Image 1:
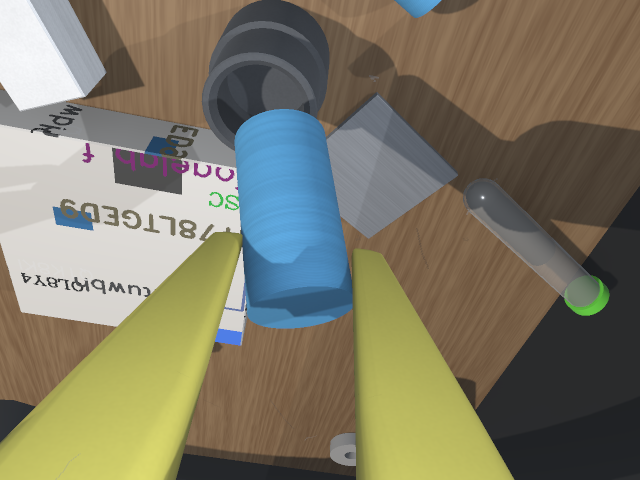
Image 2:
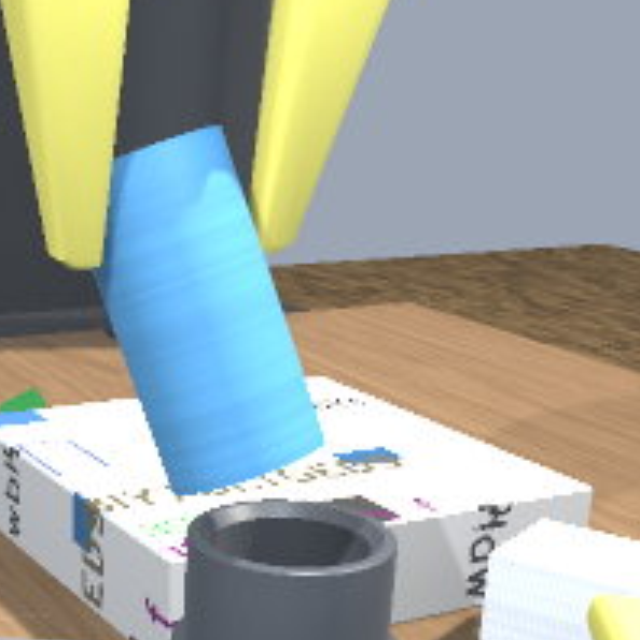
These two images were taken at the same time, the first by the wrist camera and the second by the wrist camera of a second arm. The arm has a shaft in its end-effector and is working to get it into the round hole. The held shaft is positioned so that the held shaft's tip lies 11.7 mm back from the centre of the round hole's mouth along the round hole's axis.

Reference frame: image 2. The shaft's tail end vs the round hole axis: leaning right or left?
left
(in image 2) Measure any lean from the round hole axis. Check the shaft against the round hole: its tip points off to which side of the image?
Right
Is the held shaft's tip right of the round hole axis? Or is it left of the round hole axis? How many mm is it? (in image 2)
7.3 mm left
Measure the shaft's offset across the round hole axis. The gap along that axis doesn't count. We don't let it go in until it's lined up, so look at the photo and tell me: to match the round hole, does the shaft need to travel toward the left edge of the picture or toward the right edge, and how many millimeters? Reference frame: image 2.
Toward the right edge, 7.3 mm
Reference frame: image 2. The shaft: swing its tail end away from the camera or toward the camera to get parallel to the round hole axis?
toward
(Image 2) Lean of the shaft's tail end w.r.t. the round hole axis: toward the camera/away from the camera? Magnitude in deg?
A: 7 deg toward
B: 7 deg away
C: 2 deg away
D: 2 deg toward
B
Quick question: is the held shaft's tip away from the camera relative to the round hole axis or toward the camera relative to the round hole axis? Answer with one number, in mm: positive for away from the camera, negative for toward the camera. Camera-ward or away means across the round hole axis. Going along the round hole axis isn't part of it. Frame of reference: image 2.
-2.8
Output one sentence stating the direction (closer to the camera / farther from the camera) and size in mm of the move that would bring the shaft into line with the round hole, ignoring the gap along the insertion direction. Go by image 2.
Move it 2.8 mm farther from the camera.
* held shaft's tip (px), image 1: (280, 141)
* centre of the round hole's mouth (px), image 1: (259, 110)
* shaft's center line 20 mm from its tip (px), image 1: (288, 201)
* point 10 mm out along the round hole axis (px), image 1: (254, 127)
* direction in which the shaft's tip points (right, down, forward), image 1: [-0.14, -0.87, 0.48]
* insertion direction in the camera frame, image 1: [0.04, -0.66, 0.75]
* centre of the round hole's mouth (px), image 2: (291, 533)
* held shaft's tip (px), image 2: (248, 466)
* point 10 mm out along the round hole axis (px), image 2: (295, 473)
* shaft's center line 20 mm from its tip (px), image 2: (206, 343)
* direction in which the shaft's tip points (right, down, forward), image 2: [0.33, 0.93, 0.18]
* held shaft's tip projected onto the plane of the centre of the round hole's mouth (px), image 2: (244, 536)
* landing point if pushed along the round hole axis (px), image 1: (284, 120)
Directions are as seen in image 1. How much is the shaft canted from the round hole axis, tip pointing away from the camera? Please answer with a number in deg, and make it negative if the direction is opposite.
-17
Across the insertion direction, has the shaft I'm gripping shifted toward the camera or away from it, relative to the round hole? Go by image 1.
It has shifted away from the camera.
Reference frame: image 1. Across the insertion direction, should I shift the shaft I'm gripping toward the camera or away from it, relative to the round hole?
I should shift it toward the camera.
